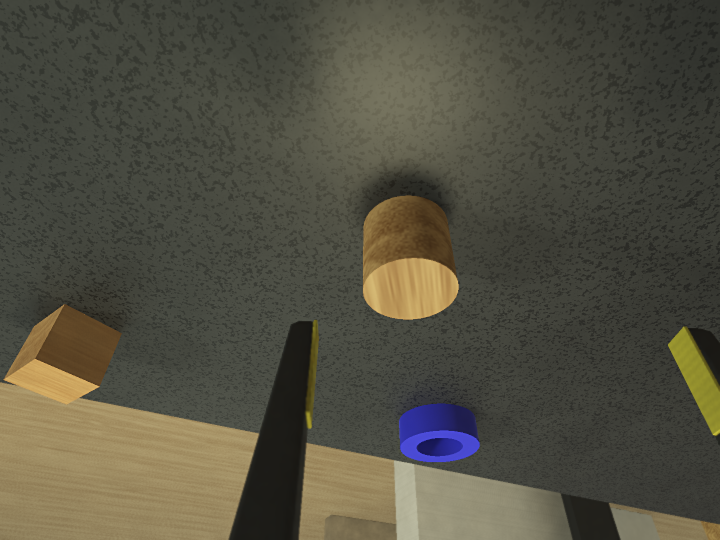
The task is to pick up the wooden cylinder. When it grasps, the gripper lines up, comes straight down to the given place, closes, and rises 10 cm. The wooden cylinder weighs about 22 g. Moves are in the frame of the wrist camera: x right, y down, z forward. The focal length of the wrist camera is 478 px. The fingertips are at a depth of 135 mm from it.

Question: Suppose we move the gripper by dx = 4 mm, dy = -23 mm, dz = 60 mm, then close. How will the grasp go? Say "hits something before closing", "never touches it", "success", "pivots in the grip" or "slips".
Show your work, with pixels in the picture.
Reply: Open fingertips: (339, 255) and (586, 259)
Their height above the table: 17 mm
Way in: clear.
The fingers overlap it by 18 mm from their tips.
Width at the pads: 36 mm
Once gripped, the pads press on it head-on.
Weight: about 22 g
Center of mass: (407, 258), 0 mm horizontally from the middle of where it's gripped
The pads can hold that.
Answer: success
